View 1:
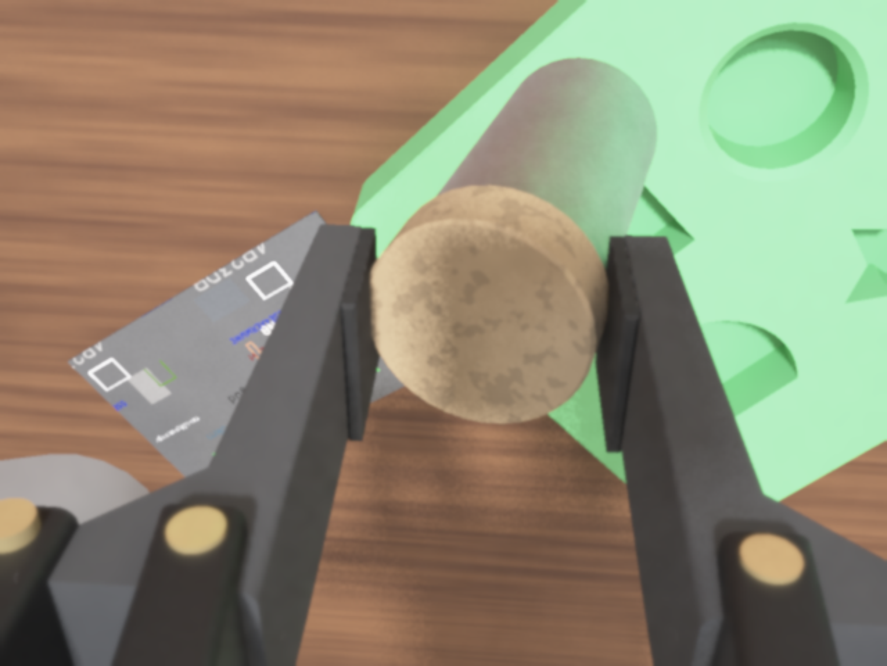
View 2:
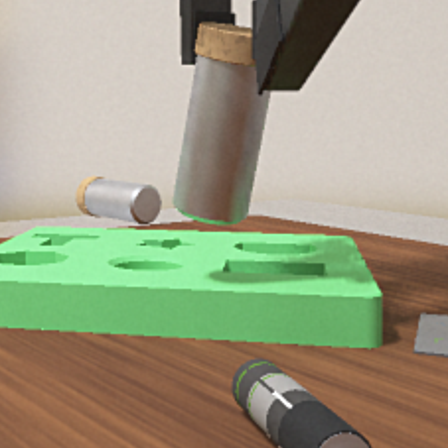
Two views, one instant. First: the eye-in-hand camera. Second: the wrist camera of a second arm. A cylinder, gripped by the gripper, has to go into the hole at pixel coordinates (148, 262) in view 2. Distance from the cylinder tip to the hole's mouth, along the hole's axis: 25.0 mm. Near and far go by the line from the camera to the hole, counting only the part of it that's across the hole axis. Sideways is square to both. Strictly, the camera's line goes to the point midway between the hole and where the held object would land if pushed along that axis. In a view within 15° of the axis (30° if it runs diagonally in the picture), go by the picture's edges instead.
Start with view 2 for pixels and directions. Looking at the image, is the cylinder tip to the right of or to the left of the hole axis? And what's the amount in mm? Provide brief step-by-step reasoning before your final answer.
Leading end at [208, 213], hole at [148, 262]
Gap along the axis ≈ 25.0 mm
Pushed straight in, it lands at [208, 281]
Its miss has a component of 60.5 px right
Scale that way ≈ 2.61 px/mm
Offset = 60.5 / 2.61 = 23.2 mm
So: 23.2 mm right
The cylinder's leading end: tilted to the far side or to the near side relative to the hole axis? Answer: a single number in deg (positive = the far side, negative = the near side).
+11
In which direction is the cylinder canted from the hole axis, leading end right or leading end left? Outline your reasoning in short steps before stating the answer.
Leading end at [208, 213]
50 mm back along its center line: [232, 79]
If it were straight, that would be at [208, 75]
The difference has a component of 22.8 px right
At about 2.82 px/mm, that's 22.8 / 2.82 = 8.1 mm
Its back end leans asin(8.1 / 50) = 9° that way, so its leading end points left
So: left
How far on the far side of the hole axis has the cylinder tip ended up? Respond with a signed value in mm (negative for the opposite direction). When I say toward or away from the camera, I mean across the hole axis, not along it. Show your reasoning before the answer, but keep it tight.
View 2: leading end at [208, 213], hole at [148, 262]
View 1: leading end at [581, 130], hole at [782, 105]
Let g be the gap along the axis, d the offset away from view 2's camera, and s the offset to the right in view 2
s ≈ 23.2 mm
In view 2 it looks 17.9 mm out along the axis: 0.98 g + 0.18 d - 0.01 s = 17.9
In view 1 it looks -16.5 mm out along the axis: 0.42 g + 0.89 d + 0.18 s = -16.5
Solving: g = 24.9 mm, d = -35.0 mm
So: -35.0
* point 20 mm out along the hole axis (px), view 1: [808, 144]
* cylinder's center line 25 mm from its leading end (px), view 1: [550, 187]
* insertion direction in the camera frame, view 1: [0.06, -0.55, 0.83]
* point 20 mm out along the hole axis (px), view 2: [148, 213]
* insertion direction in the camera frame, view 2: [0.00, 1.00, -0.01]
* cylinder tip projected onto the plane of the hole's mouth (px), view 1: [573, 84]
